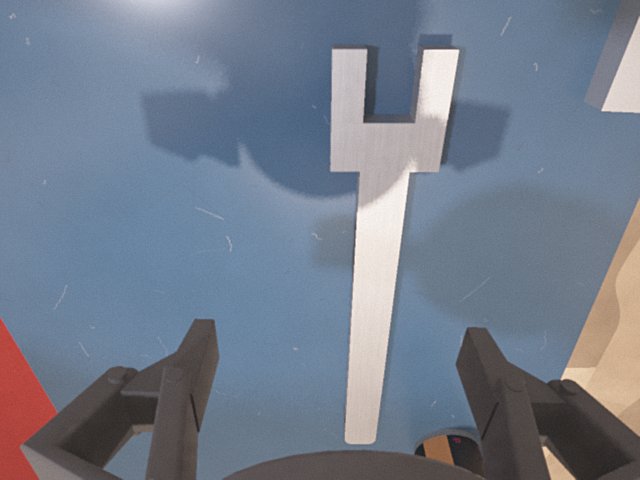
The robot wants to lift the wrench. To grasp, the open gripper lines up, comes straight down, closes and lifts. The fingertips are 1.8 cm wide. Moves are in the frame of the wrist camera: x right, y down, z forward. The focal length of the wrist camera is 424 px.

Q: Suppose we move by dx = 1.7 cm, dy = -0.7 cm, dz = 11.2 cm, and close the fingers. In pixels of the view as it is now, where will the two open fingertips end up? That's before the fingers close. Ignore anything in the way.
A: (292, 283) and (426, 287)

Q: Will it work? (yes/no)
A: yes

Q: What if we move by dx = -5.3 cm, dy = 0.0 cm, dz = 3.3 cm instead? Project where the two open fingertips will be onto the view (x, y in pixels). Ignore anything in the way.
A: (106, 320) and (304, 326)

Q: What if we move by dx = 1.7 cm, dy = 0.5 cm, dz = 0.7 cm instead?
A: (272, 348) and (503, 355)

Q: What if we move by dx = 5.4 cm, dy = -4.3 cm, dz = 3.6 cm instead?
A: (369, 215) and (561, 221)

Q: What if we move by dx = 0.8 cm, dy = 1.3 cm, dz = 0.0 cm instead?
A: (241, 380) and (484, 387)
